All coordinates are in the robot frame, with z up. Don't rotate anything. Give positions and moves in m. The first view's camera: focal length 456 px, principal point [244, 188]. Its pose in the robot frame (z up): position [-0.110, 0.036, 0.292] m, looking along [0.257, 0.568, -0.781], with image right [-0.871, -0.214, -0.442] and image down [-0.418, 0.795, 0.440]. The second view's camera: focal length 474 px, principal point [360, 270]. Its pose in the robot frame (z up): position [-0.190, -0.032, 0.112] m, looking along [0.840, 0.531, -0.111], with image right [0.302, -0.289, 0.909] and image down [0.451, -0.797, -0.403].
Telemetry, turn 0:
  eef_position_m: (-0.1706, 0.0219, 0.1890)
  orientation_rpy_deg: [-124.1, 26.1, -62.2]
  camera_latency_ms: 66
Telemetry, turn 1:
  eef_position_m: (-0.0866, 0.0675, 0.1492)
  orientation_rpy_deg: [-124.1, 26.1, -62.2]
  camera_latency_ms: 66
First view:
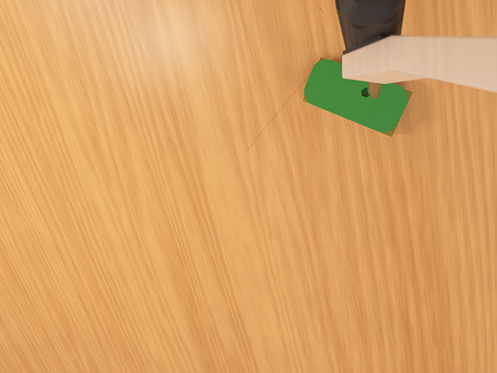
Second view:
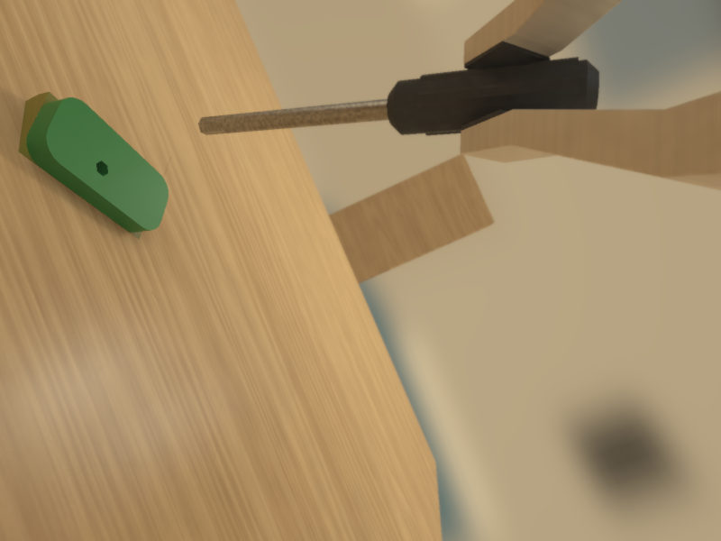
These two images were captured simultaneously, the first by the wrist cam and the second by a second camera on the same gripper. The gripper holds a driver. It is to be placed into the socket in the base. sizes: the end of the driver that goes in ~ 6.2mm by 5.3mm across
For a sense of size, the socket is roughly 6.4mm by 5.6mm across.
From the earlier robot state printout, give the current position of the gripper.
(-0.0866, 0.0675, 0.1492)
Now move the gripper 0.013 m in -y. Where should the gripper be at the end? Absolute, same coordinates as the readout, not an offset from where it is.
(-0.0866, 0.0545, 0.1492)
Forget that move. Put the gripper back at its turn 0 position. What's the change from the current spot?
(-0.0840, -0.0456, 0.0398)
